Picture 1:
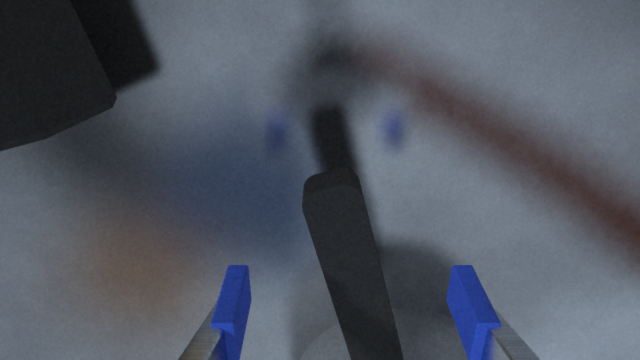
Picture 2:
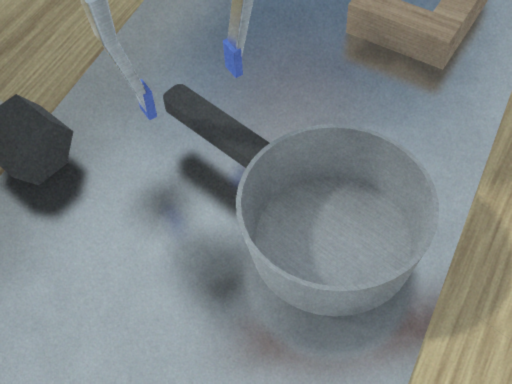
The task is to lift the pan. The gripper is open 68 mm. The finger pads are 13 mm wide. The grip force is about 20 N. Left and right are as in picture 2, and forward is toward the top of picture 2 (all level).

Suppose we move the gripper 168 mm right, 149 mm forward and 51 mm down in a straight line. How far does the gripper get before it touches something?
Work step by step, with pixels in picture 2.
Path of the gripper's tip: (192, 91) to (386, 6)
Height above the table: 68 mm to 16 mm
After 154 mm, a finger hits the L-shaped wooden part at (362, 8).
Answer: About 154 mm
